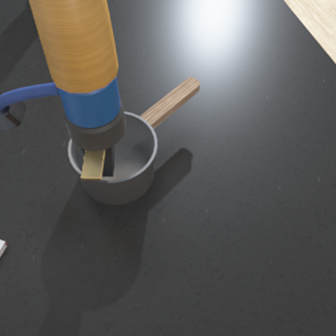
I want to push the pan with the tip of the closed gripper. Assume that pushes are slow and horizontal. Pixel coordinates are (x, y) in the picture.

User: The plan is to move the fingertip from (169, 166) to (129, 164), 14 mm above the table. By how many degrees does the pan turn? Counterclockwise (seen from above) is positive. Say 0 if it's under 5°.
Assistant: 0

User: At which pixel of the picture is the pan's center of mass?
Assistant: (120, 158)

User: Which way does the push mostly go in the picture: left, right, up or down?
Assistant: left
